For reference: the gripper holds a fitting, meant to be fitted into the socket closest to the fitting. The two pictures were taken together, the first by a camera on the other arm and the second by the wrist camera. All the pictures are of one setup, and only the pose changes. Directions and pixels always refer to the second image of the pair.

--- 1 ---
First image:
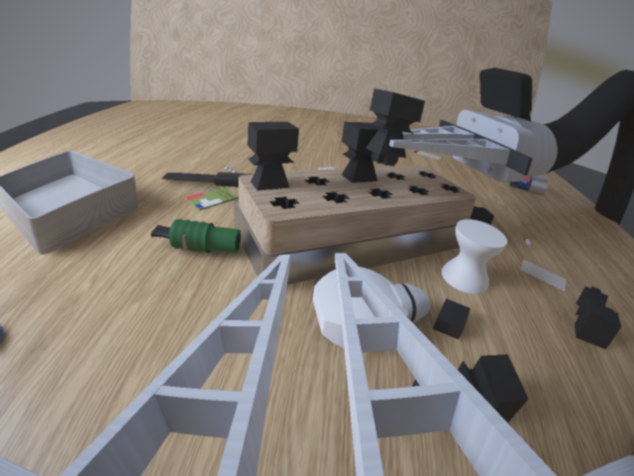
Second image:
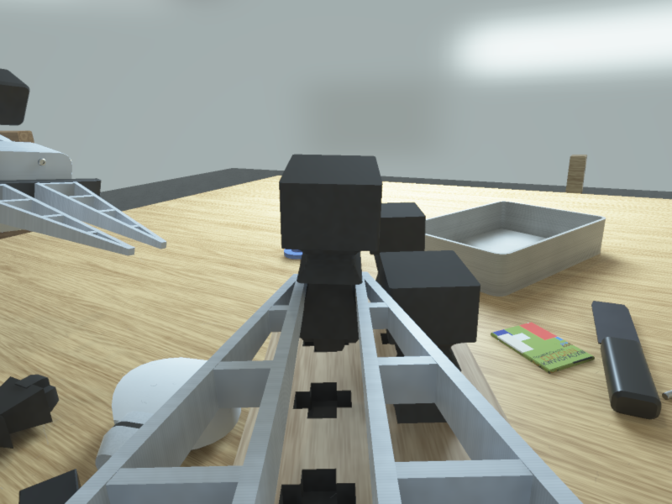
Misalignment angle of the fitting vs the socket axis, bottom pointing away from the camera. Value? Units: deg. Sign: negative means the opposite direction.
7

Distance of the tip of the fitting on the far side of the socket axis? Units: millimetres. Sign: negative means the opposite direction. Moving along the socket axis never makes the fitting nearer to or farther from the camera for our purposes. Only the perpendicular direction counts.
0

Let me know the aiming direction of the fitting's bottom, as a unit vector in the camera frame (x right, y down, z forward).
[-0.02, 0.91, 0.42]

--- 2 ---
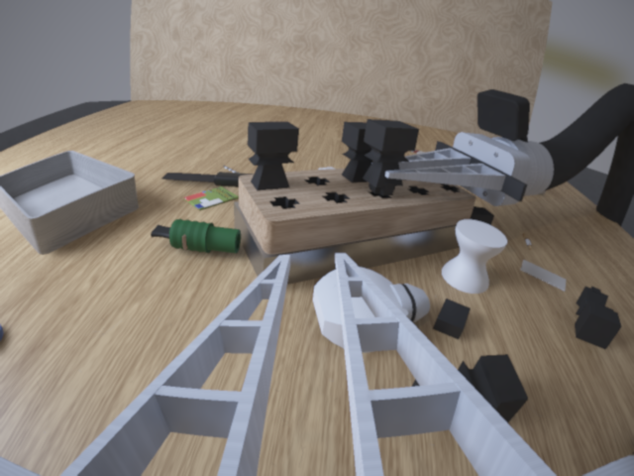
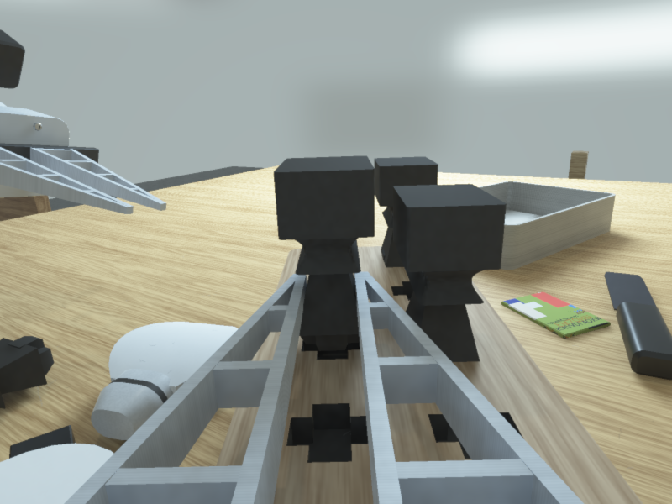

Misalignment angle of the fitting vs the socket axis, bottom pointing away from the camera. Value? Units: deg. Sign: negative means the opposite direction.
0

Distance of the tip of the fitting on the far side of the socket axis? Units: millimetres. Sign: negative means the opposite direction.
0

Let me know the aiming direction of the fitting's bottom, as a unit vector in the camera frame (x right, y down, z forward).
[0.03, 0.95, 0.31]

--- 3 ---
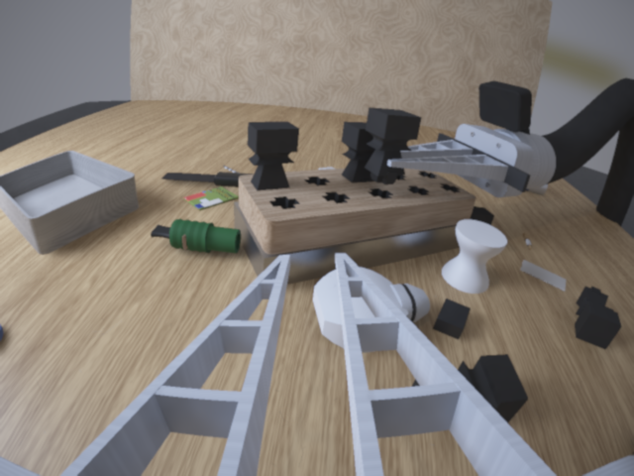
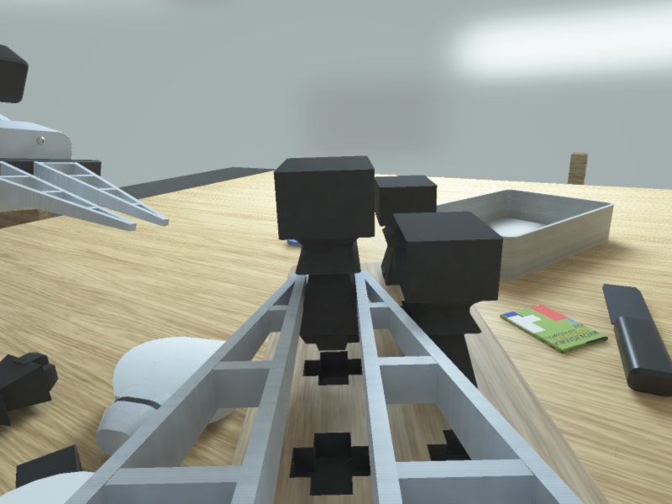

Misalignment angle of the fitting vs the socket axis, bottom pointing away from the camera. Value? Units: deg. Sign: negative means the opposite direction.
0

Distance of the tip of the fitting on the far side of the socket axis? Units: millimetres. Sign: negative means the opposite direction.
0

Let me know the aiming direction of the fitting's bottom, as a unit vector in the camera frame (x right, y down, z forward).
[0.03, 0.95, 0.31]

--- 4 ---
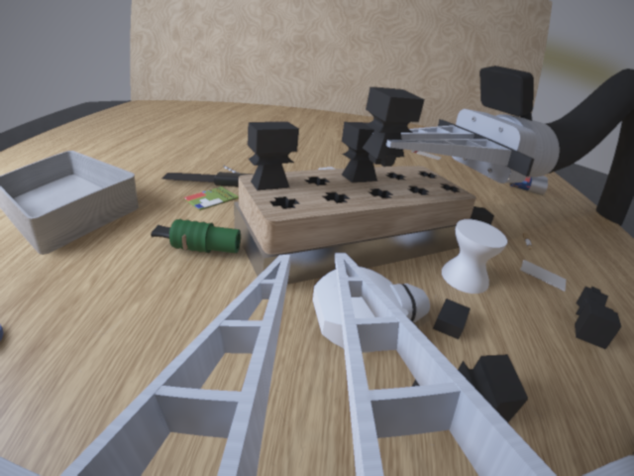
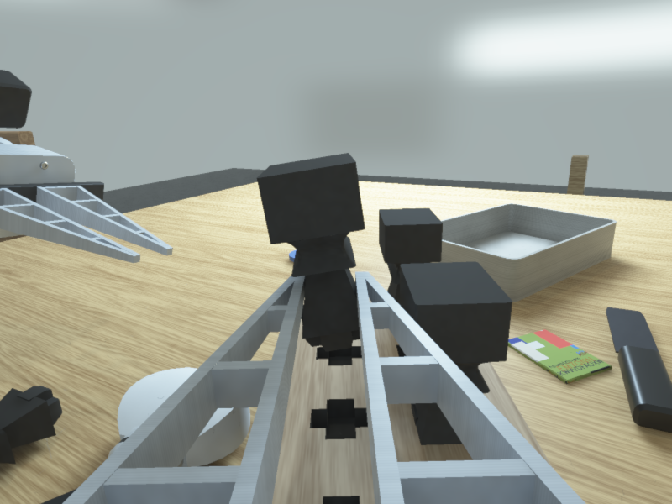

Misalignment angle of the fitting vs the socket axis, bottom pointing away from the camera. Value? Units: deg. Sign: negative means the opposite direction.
-1

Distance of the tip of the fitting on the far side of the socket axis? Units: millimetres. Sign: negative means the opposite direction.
5

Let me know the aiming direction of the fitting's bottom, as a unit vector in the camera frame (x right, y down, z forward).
[0.16, 0.94, 0.29]
